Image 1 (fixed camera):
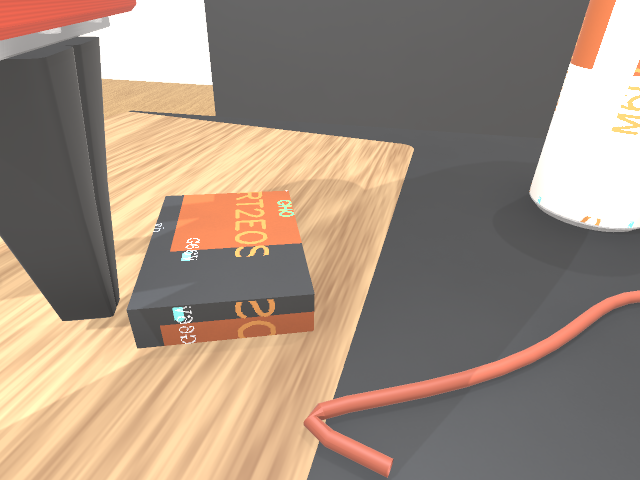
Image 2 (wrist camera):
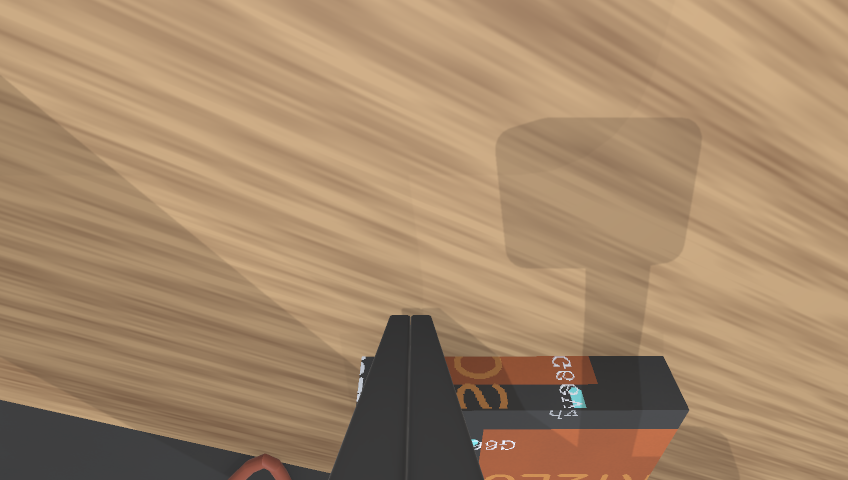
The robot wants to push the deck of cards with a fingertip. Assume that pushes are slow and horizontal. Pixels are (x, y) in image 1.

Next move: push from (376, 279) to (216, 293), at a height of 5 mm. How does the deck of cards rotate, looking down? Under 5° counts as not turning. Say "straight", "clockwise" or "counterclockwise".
clockwise
